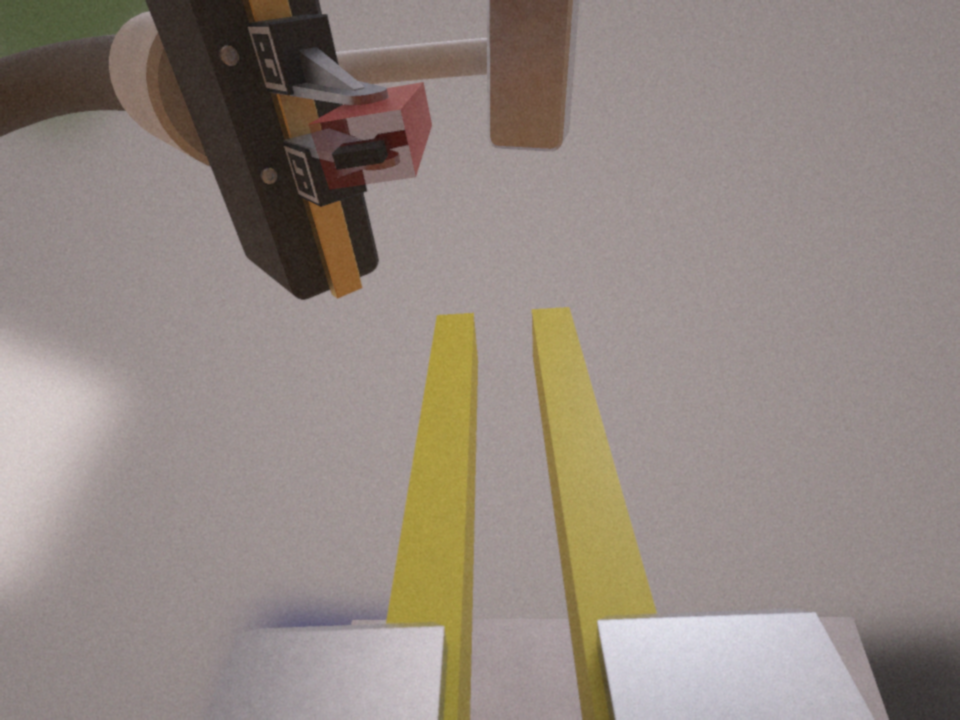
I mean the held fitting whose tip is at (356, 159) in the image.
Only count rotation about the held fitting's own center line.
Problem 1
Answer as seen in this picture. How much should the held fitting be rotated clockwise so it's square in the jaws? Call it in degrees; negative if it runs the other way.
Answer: 3
